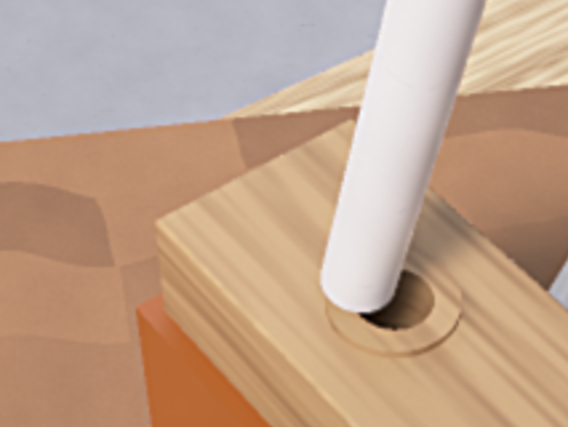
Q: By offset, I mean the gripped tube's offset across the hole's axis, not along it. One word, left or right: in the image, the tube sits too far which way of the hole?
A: left

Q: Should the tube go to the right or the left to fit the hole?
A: It should go to the right.

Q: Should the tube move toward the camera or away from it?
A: toward

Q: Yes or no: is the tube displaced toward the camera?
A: No

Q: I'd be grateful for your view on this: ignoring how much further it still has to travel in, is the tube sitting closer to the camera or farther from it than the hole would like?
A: farther

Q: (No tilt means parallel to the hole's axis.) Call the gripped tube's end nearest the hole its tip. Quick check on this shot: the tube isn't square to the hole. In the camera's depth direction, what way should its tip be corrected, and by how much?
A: Toward the camera, 7°

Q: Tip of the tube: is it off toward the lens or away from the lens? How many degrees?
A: Away from the lens, 7°

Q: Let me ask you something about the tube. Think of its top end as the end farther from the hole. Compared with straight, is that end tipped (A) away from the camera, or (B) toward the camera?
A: B

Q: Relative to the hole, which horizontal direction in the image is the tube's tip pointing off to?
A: Left

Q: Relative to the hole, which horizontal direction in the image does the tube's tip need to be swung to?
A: Right
